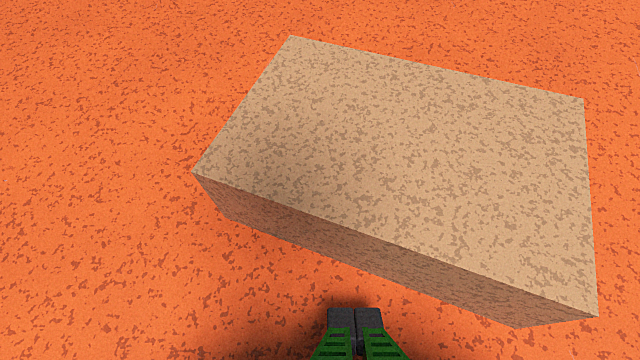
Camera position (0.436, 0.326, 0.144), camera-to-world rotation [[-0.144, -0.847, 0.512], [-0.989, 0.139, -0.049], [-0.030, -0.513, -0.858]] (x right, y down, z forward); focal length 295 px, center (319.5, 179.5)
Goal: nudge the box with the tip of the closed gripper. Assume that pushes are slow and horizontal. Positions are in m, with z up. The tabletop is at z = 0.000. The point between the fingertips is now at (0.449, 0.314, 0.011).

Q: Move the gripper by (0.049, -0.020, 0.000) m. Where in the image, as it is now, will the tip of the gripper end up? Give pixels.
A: (372, 202)

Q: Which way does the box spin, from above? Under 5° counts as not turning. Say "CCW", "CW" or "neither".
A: neither

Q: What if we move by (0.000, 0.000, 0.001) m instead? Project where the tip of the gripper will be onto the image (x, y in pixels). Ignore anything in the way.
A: (353, 315)

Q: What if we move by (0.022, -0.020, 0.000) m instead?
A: (387, 255)
